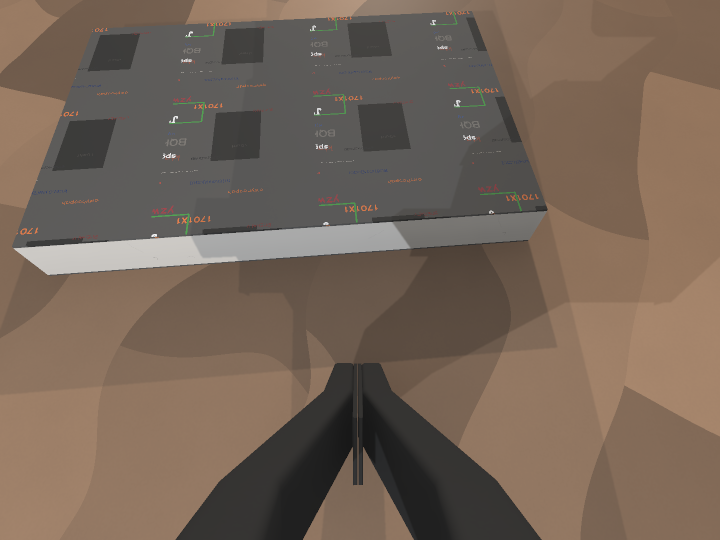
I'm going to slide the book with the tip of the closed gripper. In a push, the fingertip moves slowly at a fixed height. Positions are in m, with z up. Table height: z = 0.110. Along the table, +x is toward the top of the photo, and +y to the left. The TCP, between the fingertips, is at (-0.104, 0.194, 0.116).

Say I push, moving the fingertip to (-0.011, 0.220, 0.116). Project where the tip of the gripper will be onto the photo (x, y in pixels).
(300, 174)

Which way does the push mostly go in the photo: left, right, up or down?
up

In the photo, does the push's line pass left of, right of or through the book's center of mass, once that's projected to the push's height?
Through it

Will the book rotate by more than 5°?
No

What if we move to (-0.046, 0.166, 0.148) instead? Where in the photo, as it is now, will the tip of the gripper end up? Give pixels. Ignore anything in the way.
(445, 186)

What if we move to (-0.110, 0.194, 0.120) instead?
(357, 404)
